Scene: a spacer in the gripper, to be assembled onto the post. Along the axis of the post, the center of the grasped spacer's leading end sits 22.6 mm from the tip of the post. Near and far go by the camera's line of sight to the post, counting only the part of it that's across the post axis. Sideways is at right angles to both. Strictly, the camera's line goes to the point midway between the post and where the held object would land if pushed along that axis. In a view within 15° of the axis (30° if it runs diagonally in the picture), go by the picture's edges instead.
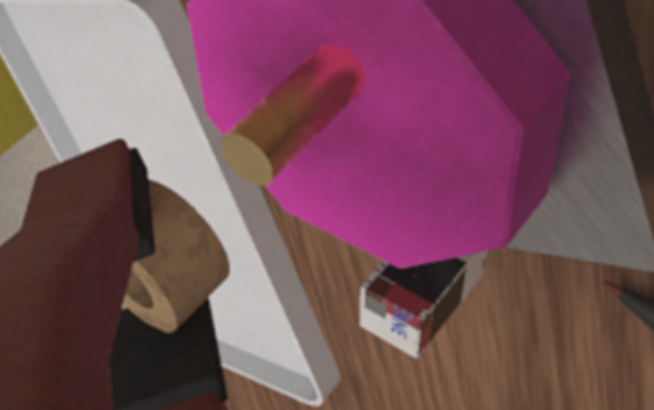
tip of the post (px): [246, 159]
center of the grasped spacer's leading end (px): [181, 229]
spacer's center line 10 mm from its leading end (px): [145, 263]
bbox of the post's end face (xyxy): [220, 133, 272, 185]
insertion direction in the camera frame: [0.68, -0.60, 0.42]
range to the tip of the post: 19.2 cm
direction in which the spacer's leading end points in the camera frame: [0.70, -0.61, 0.36]
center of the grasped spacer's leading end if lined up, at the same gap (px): [175, 228]
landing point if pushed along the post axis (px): [252, 160]
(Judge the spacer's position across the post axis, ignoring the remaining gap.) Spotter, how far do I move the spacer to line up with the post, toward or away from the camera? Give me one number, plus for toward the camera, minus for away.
-1.5 mm
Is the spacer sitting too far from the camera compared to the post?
No
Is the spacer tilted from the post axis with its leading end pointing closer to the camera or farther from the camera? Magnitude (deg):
closer, 4 deg
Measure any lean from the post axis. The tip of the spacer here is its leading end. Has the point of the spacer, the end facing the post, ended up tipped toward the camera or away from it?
Toward the camera
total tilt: 4 deg
